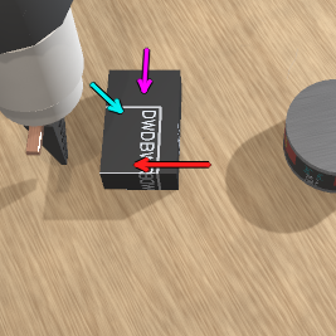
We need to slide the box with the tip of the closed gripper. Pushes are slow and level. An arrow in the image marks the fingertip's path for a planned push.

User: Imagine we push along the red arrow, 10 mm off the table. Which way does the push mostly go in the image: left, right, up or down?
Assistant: left

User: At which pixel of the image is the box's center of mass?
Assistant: (143, 128)

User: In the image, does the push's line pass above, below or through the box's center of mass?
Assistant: Below it

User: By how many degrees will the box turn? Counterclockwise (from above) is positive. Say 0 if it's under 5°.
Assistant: -29
